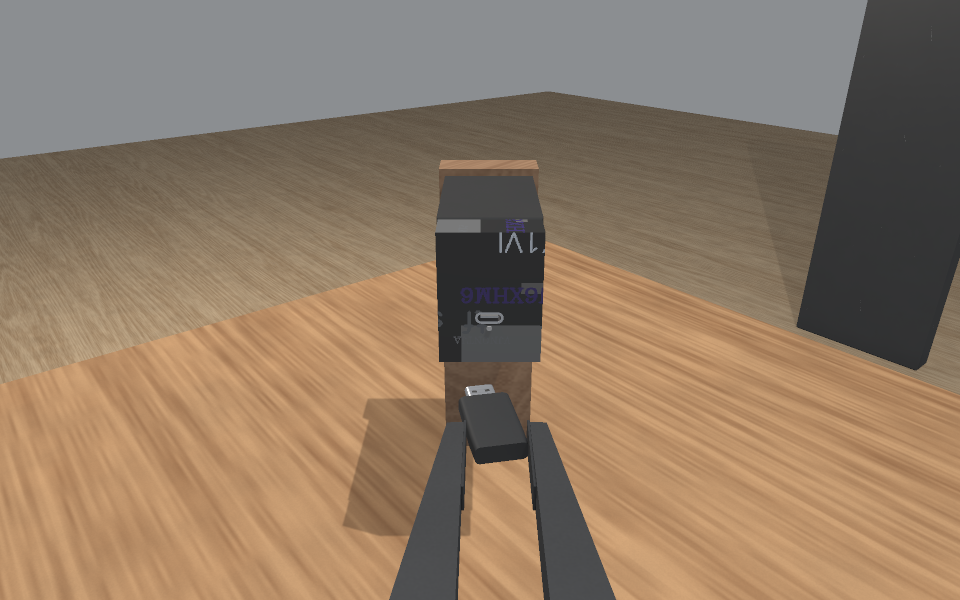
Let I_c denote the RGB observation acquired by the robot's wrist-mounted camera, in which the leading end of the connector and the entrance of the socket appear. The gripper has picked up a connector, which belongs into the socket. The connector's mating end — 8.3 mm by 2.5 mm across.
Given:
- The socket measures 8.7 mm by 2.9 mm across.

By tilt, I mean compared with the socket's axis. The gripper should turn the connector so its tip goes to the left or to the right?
So the tip goes to the right.

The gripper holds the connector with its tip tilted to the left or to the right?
The tip is tilted to the left.

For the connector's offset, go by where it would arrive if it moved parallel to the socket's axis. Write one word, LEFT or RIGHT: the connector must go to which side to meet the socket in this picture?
RIGHT

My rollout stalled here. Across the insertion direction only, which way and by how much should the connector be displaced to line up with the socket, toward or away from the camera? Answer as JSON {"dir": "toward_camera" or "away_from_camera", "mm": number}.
{"dir": "away_from_camera", "mm": 6.2}

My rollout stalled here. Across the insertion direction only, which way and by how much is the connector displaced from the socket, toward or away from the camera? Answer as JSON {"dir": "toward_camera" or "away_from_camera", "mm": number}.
{"dir": "toward_camera", "mm": 6.2}
